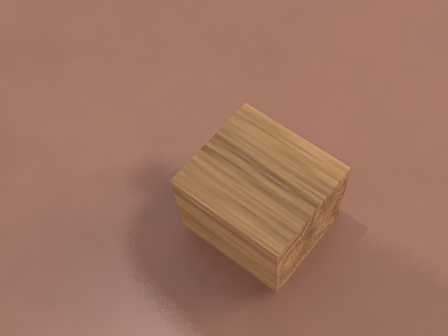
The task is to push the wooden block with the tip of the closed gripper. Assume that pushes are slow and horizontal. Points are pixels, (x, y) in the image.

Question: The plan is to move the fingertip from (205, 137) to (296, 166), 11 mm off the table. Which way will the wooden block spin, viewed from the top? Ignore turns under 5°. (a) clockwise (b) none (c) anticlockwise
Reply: a
